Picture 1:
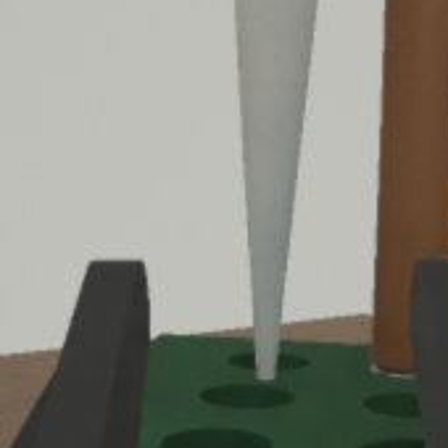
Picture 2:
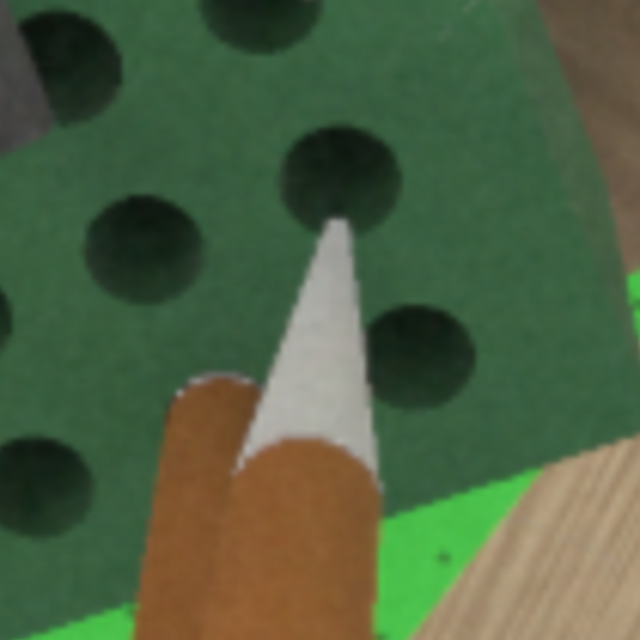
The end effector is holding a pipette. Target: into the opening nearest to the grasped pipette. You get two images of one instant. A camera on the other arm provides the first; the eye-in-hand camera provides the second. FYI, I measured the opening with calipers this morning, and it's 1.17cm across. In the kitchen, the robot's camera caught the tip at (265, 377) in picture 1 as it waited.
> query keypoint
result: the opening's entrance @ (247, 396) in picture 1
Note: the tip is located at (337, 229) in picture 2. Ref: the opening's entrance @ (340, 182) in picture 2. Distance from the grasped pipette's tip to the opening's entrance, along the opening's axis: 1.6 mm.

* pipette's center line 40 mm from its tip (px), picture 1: (274, 54)
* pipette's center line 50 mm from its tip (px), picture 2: (307, 480)
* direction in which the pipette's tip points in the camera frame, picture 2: [0.03, -0.28, 0.96]
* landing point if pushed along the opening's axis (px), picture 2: (337, 222)
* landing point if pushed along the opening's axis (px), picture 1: (265, 389)
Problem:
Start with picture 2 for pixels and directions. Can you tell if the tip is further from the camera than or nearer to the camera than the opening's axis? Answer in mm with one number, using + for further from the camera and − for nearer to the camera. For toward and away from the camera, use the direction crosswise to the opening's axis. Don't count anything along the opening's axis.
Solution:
4
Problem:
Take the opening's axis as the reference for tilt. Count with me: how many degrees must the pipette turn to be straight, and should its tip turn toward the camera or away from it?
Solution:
3.7 degrees, toward the camera.
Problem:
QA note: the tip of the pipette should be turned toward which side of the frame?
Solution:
Left
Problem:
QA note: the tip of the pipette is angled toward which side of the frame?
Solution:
Right
